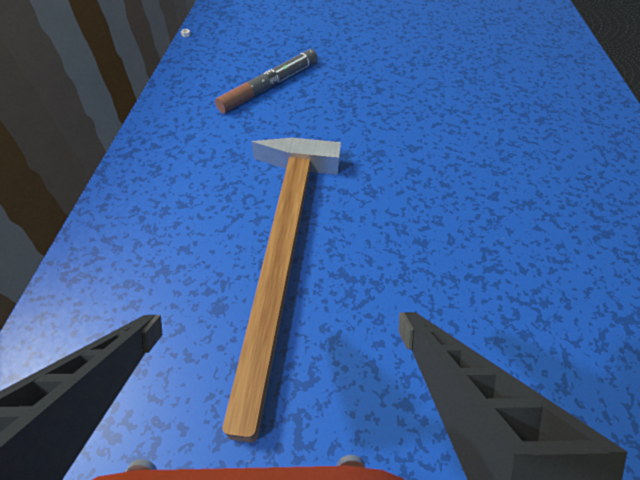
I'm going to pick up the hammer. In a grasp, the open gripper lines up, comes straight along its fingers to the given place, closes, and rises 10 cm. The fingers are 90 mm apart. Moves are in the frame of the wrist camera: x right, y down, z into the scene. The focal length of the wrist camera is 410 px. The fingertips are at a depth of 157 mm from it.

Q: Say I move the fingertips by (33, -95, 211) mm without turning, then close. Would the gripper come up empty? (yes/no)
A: yes

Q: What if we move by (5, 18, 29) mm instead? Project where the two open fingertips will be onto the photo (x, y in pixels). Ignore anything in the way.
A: (198, 350) and (396, 347)

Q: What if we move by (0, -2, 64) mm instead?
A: (208, 295) and (376, 294)
